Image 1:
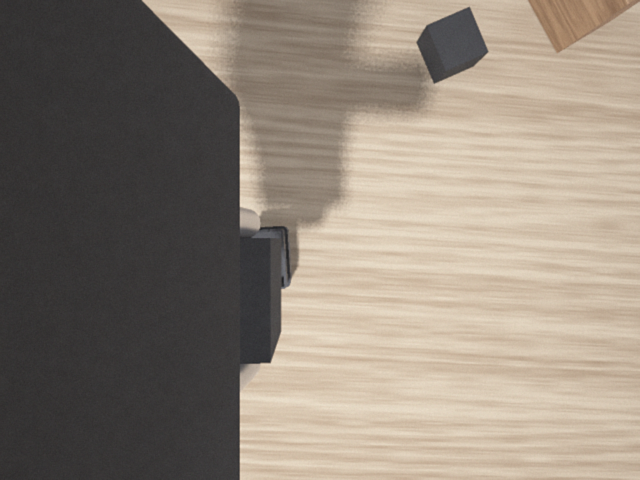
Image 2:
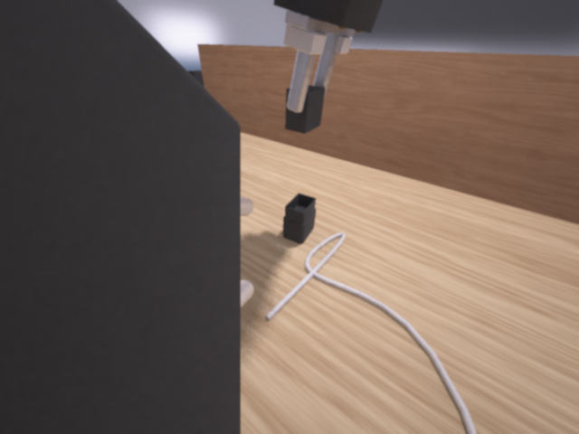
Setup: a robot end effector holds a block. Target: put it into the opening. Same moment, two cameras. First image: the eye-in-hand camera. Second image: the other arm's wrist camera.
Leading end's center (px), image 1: [252, 284]
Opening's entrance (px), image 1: [264, 260]
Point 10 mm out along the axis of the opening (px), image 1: [262, 261]
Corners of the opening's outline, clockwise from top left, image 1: [243, 233], [280, 230], [284, 286], [247, 289]
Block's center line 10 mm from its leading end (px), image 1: [246, 288]
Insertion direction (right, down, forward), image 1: [-0.05, -0.03, 1.00]
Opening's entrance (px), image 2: [301, 202]
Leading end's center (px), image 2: [303, 127]
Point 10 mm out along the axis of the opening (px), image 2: [301, 194]
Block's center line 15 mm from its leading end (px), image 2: [304, 110]
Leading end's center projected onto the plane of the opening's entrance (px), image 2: [298, 200]
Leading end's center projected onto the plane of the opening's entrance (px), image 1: [272, 262]
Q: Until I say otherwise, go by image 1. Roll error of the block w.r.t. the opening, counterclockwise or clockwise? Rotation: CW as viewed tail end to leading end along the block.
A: Clockwise
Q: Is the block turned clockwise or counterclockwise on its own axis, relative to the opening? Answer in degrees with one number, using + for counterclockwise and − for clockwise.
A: -4
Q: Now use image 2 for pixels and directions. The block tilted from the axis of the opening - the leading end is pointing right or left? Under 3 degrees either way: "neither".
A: neither
